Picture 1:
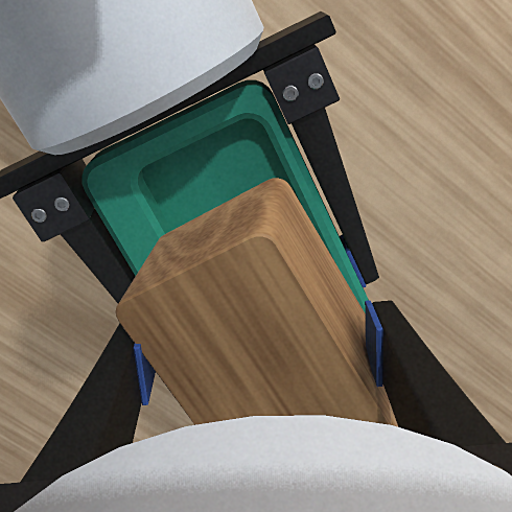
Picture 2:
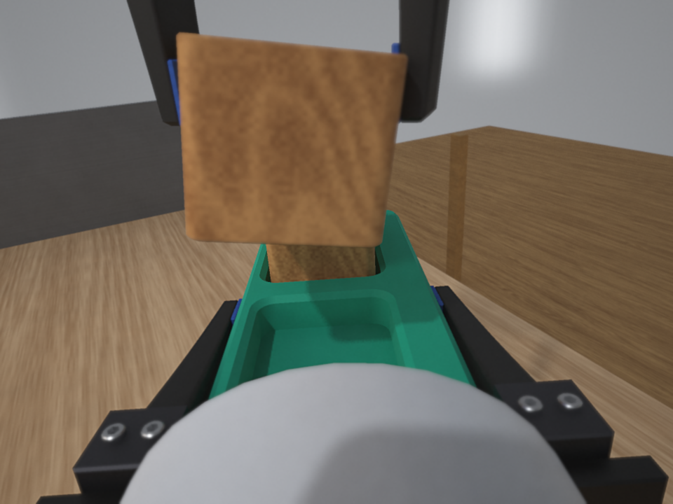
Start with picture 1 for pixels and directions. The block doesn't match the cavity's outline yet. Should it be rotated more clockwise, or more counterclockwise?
It should be rotated more clockwise.
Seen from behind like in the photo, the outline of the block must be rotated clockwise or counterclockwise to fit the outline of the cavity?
clockwise
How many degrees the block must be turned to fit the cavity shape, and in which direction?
4.8° clockwise
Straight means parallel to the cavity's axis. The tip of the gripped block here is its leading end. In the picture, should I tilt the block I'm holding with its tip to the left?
Yes
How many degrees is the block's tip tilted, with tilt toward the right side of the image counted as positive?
8.1°
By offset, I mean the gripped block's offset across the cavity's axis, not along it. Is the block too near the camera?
No
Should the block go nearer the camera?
Yes
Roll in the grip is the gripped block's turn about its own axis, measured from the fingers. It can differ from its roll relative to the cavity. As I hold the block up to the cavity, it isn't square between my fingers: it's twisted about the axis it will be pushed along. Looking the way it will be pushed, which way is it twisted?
Counterclockwise
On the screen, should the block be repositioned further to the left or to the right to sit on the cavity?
It should be repositioned further to the left.
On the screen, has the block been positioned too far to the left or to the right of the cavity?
It has been positioned too far to the right.
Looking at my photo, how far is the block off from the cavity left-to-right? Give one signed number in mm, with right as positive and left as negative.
+9.0 mm
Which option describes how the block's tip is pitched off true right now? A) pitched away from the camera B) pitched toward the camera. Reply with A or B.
B
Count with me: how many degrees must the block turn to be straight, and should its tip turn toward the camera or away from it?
3.2 degrees, away from the camera.
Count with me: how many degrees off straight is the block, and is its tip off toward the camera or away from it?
3.2 degrees, toward the camera.
